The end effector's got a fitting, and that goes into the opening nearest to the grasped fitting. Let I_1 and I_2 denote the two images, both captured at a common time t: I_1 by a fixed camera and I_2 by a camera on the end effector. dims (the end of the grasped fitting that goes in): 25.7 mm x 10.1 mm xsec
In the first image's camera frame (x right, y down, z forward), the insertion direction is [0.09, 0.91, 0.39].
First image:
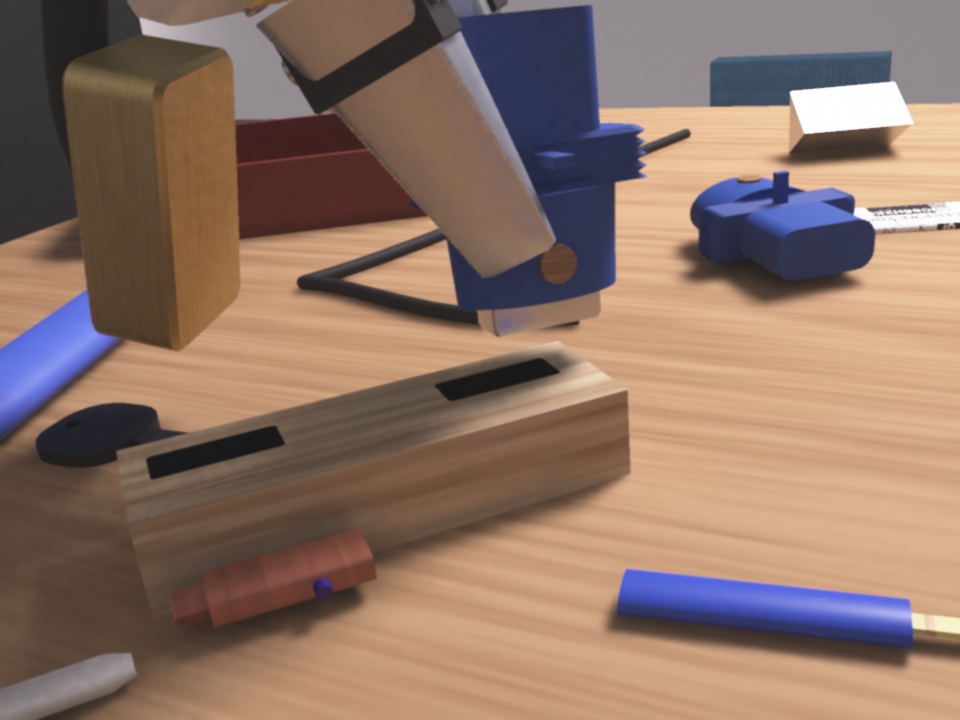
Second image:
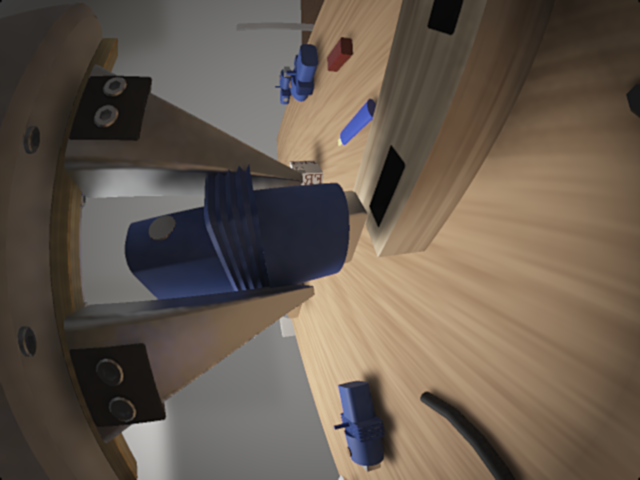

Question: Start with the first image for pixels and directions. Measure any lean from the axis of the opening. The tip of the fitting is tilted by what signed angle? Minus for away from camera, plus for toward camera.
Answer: +6°

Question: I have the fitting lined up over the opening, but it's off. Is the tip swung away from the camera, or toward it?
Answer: Toward the camera.

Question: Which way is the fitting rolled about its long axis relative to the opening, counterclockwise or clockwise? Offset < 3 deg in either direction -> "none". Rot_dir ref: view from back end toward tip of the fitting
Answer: none

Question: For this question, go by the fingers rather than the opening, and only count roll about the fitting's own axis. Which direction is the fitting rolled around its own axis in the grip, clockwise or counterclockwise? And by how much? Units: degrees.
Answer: Counterclockwise, 32 deg

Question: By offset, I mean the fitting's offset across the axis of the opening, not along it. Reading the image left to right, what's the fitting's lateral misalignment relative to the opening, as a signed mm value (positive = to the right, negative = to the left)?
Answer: +10 mm

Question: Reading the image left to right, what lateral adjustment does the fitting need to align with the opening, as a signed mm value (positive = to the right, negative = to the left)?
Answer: -10 mm

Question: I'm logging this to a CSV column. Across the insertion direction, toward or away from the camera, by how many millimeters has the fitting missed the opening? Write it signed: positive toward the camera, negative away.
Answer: -9

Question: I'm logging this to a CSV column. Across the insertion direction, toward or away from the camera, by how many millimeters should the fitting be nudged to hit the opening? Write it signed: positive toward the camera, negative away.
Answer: 9
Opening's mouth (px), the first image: (497, 378)
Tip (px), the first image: (540, 321)
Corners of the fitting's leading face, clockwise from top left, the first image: (481, 327), (580, 307), (600, 316), (497, 337)
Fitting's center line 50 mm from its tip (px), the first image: (520, 87)
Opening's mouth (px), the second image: (384, 188)
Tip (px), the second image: (353, 229)
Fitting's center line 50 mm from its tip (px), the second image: (193, 259)
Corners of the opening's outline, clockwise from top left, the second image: (390, 143), (406, 164), (378, 228), (368, 206)
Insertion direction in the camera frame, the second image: [0.97, -0.09, 0.21]
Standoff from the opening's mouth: 9 mm
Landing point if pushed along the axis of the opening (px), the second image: (377, 227)
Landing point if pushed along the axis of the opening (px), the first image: (543, 358)
